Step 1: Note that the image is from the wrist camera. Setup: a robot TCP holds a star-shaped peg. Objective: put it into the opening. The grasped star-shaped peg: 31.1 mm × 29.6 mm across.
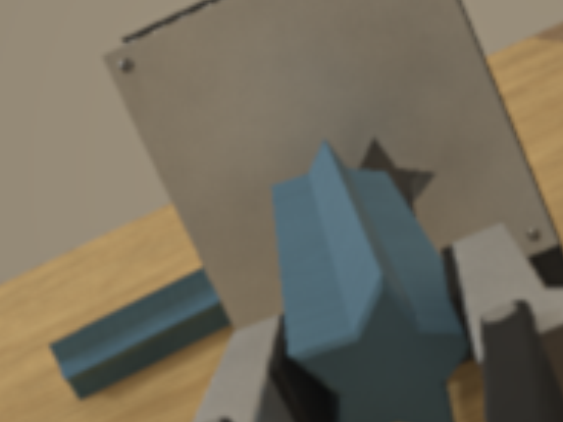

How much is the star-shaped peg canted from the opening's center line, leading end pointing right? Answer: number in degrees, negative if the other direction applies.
-7.1
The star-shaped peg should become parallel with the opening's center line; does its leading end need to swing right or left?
Right
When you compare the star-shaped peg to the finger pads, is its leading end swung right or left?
Left
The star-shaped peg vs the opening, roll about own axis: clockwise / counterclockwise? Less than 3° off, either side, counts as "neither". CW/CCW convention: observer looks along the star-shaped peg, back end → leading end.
neither
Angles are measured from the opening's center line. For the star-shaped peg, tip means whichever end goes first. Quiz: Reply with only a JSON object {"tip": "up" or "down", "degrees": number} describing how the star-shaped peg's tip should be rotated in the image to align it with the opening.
{"tip": "up", "degrees": 2.1}
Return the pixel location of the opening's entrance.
(380, 196)
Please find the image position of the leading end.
(330, 196)
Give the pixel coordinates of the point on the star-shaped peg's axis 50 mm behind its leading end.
(347, 244)
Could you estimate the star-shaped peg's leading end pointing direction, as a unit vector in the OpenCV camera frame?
[-0.13, -0.19, 0.97]
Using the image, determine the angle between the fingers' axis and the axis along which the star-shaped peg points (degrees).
7.4°
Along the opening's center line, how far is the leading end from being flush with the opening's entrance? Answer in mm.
Unclear from nearly end-on: probably 0 to 18 mm. A side view would help.
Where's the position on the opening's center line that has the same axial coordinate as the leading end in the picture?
(379, 204)
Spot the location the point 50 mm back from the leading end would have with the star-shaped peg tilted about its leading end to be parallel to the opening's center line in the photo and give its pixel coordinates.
(319, 252)
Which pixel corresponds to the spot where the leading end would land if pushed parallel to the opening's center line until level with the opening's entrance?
(331, 188)
